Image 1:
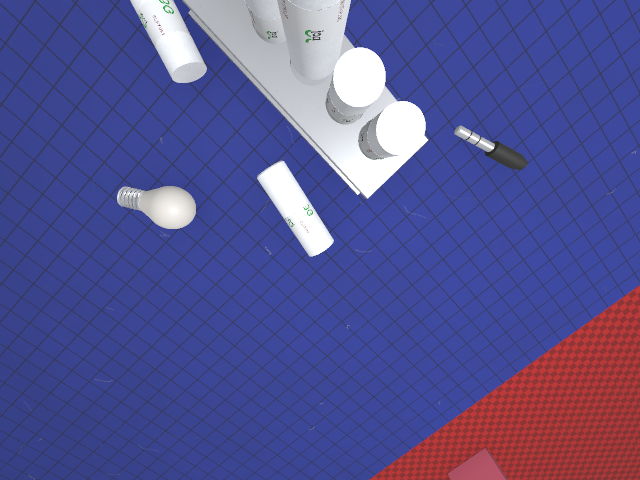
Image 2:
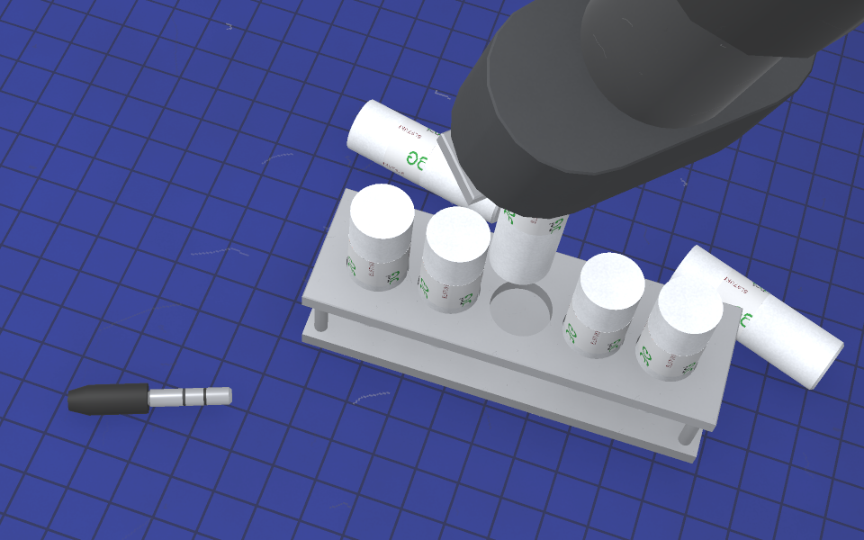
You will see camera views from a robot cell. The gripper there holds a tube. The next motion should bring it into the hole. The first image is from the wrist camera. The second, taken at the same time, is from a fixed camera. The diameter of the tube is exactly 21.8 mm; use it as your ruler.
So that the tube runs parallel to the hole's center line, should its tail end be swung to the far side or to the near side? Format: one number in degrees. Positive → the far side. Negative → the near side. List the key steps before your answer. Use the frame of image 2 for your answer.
Bottom at (520, 258)
20 mm back along its center line: (529, 228)
If it were straight, that would be at (527, 228)
The difference has a component of 1.2 px to the far side
At about 2.58 px/mm, that's 1.2 / 2.58 = 0.5 mm
Its tail end leans asin(0.5 / 20) = 1° that way, so its bottom points to the near side
=> -1
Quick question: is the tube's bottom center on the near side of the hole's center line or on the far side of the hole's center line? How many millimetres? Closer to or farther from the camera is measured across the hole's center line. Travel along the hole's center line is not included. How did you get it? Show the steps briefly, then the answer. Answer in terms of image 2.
Image 2: bottom at (520, 258), hole at (521, 307)
Image 1: bottom at (314, 52), hole at (311, 62)
Let g be the gap along the axis, d the offset away from image 2's camera, and s the offset to the right in image 2
s ≈ -4.9 mm
In image 2 it looks 16.1 mm out along the axis: 0.48 g + 0.88 d + 0.01 s = 16.1
In image 1 it looks 3.4 mm out along the axis: 0.35 g - 0.72 d + 0.6 s = 3.4
Solving: g = 26.3 mm, d = 4.0 mm
=> far side, 4.0 mm
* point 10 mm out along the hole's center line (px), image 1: (311, 53)
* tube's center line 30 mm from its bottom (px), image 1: (314, 8)
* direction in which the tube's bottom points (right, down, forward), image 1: [-0.01, -0.25, 0.97]
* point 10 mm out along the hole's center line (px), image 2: (524, 294)
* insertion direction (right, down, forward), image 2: [-0.07, 0.48, 0.88]
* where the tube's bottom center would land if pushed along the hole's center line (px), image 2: (510, 294)
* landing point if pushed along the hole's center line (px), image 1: (312, 75)
